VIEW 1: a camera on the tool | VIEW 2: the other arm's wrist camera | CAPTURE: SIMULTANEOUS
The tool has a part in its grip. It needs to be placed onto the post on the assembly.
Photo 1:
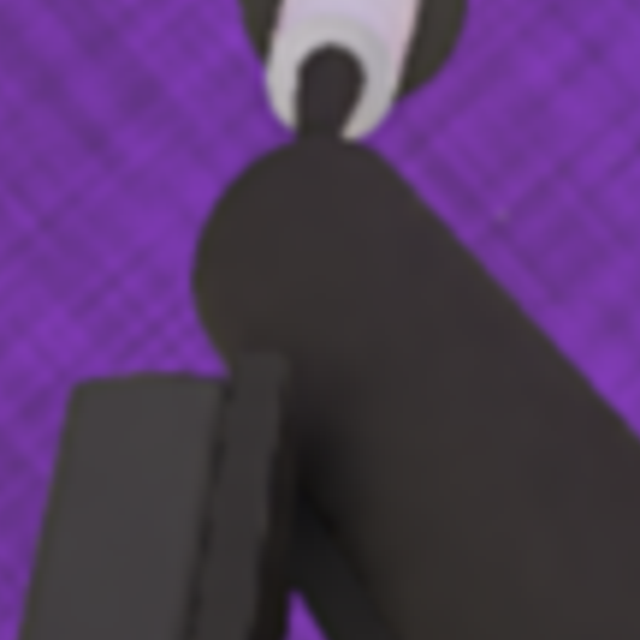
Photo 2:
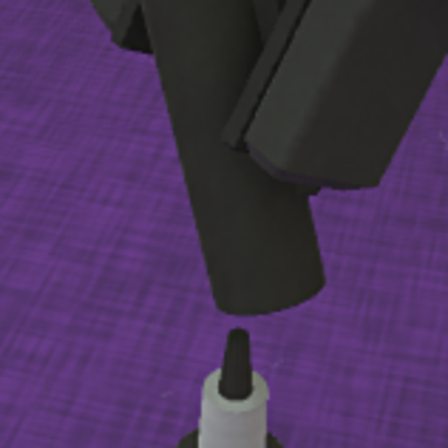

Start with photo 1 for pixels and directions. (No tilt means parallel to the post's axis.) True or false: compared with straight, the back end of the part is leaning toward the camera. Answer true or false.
true

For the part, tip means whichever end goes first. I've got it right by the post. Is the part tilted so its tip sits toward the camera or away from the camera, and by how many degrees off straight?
Tip away from the camera, 8°

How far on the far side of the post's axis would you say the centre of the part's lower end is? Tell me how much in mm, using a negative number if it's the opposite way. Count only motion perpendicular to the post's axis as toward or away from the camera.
4.1

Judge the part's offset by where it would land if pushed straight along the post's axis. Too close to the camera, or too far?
Too far.

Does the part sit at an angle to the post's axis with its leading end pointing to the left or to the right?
Left

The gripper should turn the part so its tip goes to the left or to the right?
So the tip goes to the right.
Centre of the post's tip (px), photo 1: (314, 141)
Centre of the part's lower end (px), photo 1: (304, 254)
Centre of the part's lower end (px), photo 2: (270, 293)
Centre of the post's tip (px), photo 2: (238, 335)
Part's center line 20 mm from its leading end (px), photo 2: (232, 126)
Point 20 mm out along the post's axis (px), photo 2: (246, 195)
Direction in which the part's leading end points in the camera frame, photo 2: [0.24, 0.95, 0.20]
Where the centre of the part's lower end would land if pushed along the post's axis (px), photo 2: (268, 322)
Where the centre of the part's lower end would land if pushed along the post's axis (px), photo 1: (313, 217)

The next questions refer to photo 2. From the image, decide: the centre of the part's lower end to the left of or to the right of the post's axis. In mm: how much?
3.4 mm right

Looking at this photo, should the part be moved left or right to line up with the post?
It should be moved left.

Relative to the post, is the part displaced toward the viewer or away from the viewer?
Away from the viewer

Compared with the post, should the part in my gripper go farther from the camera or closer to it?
It should go closer to the camera.
